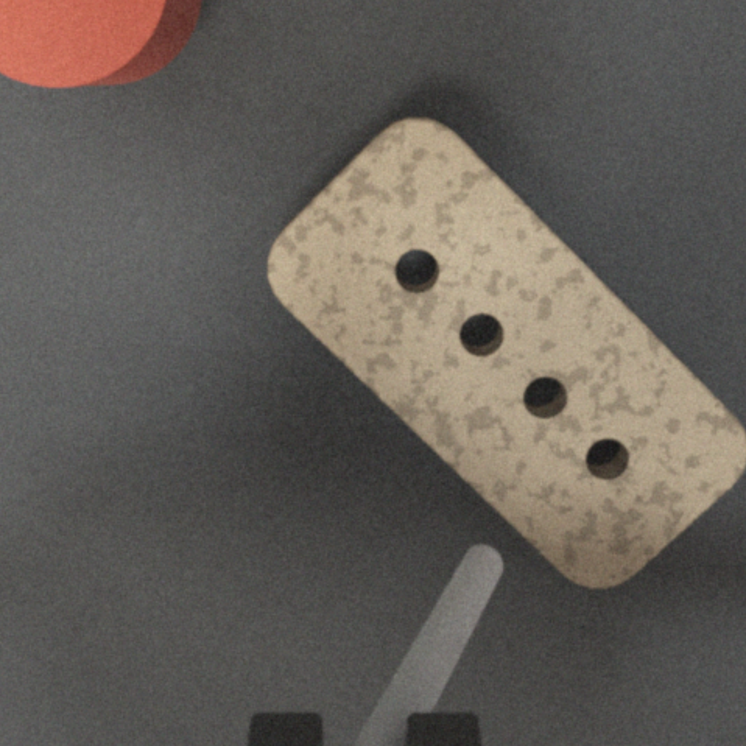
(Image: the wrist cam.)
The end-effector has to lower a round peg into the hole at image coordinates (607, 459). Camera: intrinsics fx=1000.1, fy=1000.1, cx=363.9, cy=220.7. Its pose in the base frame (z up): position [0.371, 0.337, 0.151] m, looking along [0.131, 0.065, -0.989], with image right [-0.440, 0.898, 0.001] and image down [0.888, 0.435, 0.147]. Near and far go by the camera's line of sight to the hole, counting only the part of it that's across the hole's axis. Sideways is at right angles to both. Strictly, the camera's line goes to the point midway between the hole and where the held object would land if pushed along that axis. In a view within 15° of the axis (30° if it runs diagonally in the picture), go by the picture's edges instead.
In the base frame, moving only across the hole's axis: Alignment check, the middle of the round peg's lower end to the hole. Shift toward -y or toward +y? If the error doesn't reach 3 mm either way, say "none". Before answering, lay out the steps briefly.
Move to the right ≈ 21.2 mm, along [-0.75, 0.66, 0.00]
Move further from the camera ≈ -6.2 mm, along [0.66, 0.75, 0.00]
y: 21.2 × 0.66 + -6.2 × 0.75 = 9.3 mm
Answer: +y

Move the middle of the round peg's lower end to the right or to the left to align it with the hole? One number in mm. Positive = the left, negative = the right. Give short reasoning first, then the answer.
Tip at [484, 561], hole at [607, 459]
Gap along the axis ≈ 2.3 mm
Pushed straight in, it lands at [482, 553]
Its miss has a component of 151.3 px to the left
Scale that way ≈ 7.14 px/mm
Offset = 151.3 / 7.14 = 21.2 mm
Answer: -21.2

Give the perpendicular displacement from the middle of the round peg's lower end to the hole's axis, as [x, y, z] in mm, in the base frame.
[-20.1, 9.2, 0.0]

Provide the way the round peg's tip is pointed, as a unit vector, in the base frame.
[-0.19, 0.32, -0.93]

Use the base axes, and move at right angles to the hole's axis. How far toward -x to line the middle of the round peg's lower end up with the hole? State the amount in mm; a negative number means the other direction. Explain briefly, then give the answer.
Move to the right ≈ 21.2 mm, along [-0.75, 0.66, 0.00]
Move further from the camera ≈ -6.2 mm, along [0.66, 0.75, 0.00]
x: 21.2 × -0.75 + -6.2 × 0.66 = -20.0 mm
Answer: 20.0

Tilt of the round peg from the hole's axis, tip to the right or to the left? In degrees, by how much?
Right, 20°

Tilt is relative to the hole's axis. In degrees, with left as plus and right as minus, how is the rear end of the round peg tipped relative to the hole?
+20°

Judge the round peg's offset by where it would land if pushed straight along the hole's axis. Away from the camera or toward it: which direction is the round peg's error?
Away from the camera.

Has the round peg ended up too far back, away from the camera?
Yes

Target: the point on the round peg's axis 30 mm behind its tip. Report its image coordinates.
[415, 688]

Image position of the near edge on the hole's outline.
[599, 439]

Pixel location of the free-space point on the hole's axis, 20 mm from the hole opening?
[647, 523]

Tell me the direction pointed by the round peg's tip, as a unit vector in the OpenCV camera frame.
[0.37, -0.16, 0.92]
